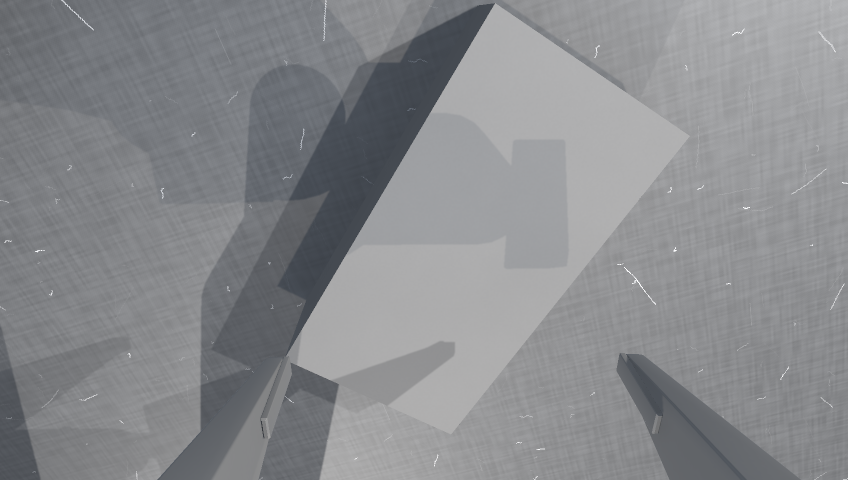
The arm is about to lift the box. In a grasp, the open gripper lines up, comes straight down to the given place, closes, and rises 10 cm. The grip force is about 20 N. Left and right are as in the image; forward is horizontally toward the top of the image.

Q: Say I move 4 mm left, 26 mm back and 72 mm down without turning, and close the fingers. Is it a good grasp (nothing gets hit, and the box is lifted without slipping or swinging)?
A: No.
